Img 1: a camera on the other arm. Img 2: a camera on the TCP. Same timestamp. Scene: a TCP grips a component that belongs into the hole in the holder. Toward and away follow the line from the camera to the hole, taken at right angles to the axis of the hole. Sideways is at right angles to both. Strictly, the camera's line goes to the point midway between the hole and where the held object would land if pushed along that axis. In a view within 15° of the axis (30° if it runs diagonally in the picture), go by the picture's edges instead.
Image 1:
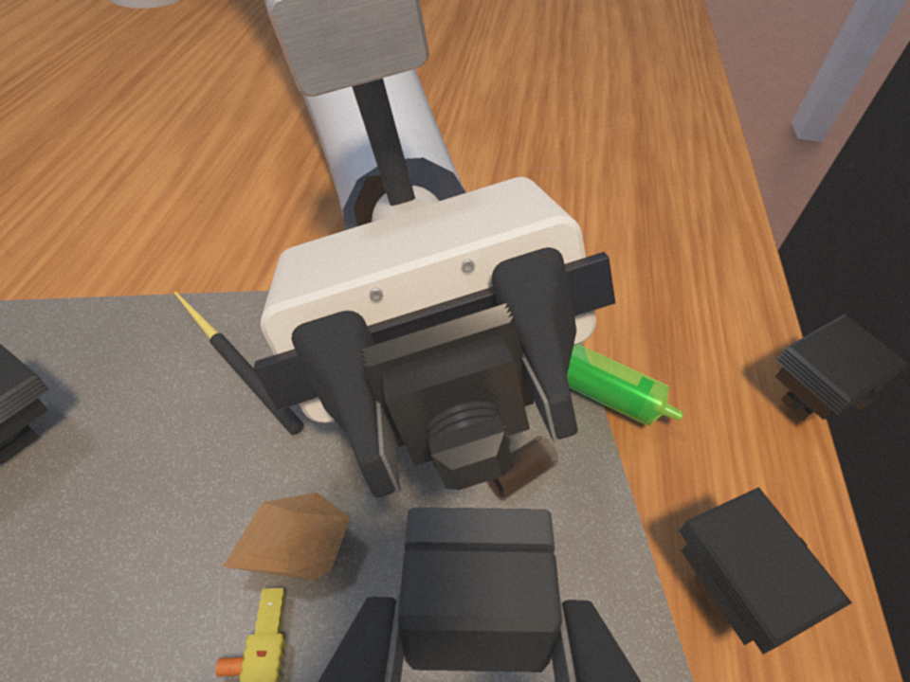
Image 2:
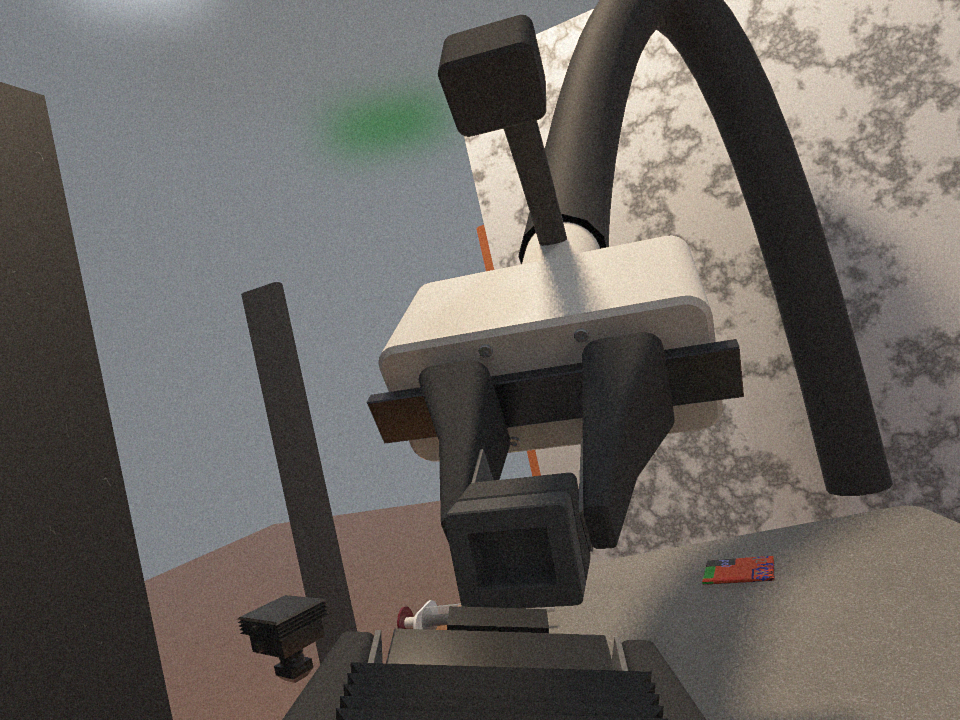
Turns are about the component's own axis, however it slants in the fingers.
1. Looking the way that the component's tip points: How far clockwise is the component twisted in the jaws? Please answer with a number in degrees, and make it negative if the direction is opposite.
0.1
